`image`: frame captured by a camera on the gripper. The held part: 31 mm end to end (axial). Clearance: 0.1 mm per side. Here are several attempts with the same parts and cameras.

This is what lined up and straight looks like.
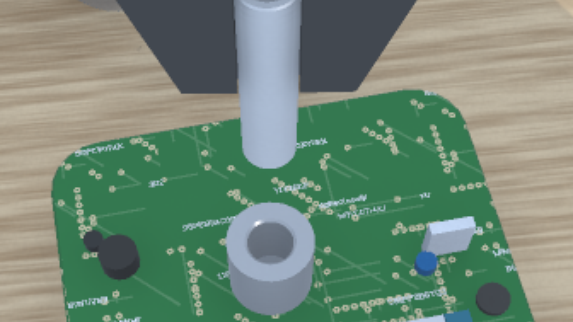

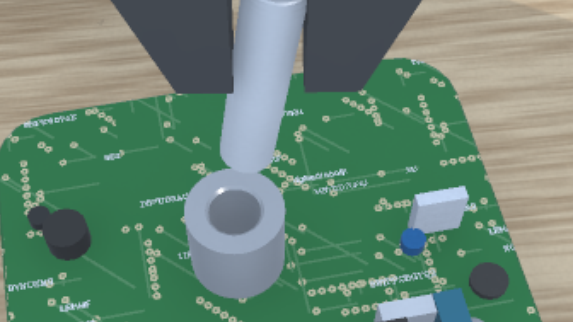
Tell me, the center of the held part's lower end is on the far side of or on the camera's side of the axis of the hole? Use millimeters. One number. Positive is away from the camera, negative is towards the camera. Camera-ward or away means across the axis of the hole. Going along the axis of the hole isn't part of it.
3

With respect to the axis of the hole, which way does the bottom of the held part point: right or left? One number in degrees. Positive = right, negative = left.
-8
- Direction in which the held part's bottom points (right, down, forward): [-0.13, 0.46, 0.88]

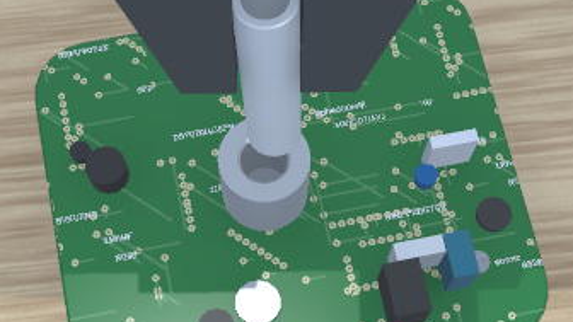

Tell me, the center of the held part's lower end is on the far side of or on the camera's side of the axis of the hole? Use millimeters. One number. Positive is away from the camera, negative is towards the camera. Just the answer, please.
-4

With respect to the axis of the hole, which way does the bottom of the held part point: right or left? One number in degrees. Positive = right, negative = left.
2
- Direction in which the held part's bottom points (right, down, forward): [0.03, 0.29, 0.96]

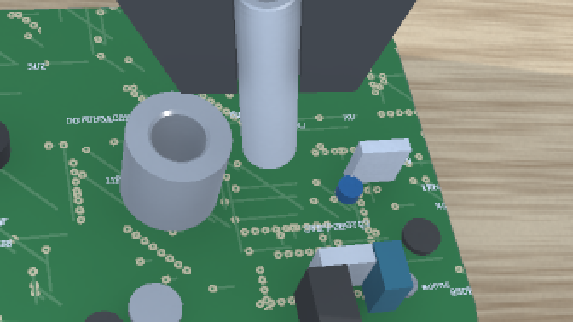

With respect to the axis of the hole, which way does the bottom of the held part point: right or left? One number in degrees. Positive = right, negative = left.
11
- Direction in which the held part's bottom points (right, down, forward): [0.00, 0.42, 0.91]
